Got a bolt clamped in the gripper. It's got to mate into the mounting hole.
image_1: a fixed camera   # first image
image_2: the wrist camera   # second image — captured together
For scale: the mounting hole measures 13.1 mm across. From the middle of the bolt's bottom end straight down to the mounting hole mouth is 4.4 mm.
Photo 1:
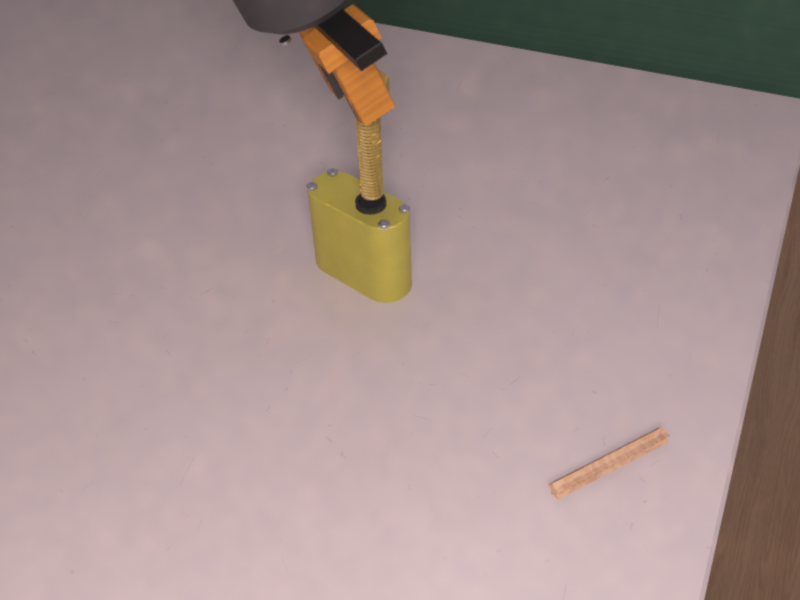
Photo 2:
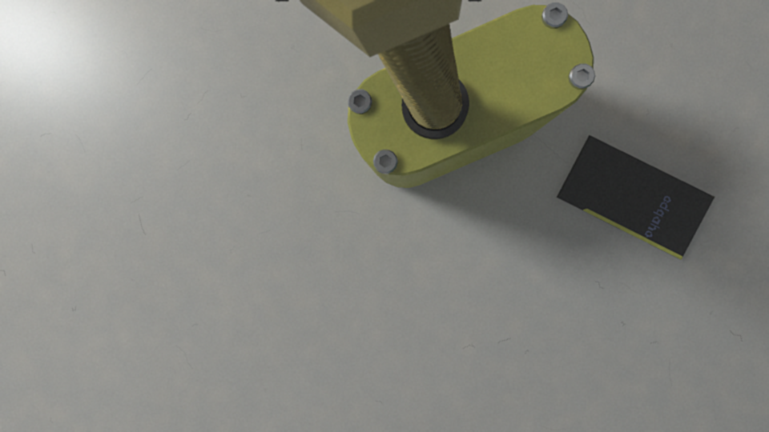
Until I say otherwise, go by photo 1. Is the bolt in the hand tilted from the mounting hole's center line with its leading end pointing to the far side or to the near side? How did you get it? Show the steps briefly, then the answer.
Leading end at (371, 192)
30 mm back along its center line: (369, 148)
If it were straight, that would be at (368, 143)
The difference has a component of 4.8 px to the near side
At about 1.18 px/mm, that's 4.8 / 1.18 = 4.1 mm
Its top leans asin(4.1 / 30) = 8° that way, so its leading end points to the far side
Final answer: far side
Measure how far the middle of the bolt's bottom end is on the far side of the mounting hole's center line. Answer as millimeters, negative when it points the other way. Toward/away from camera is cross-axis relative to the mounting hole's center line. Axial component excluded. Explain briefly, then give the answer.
Photo 1: leading end at (371, 192), mounting hole at (370, 200)
Photo 2: leading end at (436, 104), mounting hole at (435, 103)
Let g be the gap along the axis, d the offset away from photo 1's camera, and s the offset to the right in photo 1
s ≈ 0.9 mm
In photo 1 it looks 3.8 mm out along the axis: 0.79 g + 0.61 d = 3.8
In photo 2 it looks 0.3 mm across the axis (right is positive): 0.97 d - 0.24 s = 0.3
Solving: g = 4.4 mm, d = 0.5 mm
Final answer: 0.5
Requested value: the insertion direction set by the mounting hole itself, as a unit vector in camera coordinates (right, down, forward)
[0.03, 0.72, 0.69]
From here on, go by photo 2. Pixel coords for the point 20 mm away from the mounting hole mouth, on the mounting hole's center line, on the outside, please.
(438, 82)
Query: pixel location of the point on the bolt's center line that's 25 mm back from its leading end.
(423, 69)
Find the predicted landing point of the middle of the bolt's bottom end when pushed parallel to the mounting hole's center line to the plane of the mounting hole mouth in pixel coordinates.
(435, 108)
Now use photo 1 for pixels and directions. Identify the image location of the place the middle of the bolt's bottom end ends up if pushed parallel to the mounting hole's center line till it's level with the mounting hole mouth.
(372, 199)
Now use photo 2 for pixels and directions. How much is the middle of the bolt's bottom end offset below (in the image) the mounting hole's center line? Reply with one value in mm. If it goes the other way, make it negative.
1.0
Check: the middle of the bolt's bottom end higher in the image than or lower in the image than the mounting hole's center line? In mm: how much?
1.0 mm lower
